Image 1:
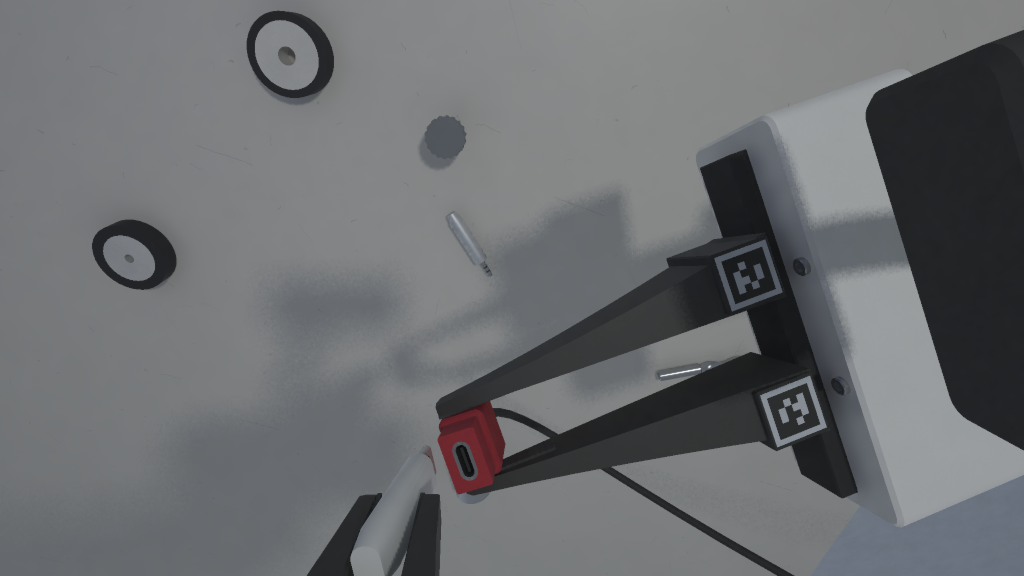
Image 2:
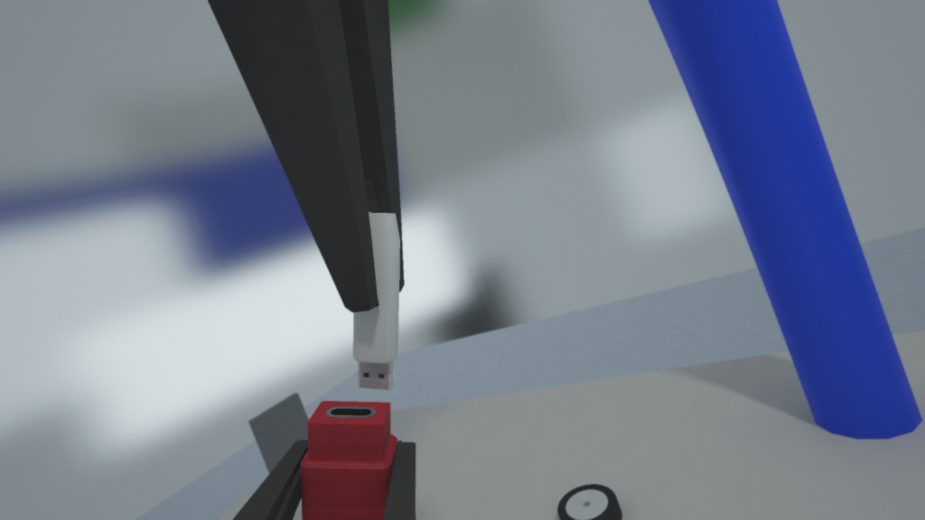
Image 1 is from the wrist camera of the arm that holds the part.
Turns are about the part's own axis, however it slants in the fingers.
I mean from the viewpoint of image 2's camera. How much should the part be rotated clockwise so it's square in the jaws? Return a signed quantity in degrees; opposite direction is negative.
+12
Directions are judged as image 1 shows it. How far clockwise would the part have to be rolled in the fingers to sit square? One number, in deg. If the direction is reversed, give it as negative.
+12
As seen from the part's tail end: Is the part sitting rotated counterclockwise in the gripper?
Yes
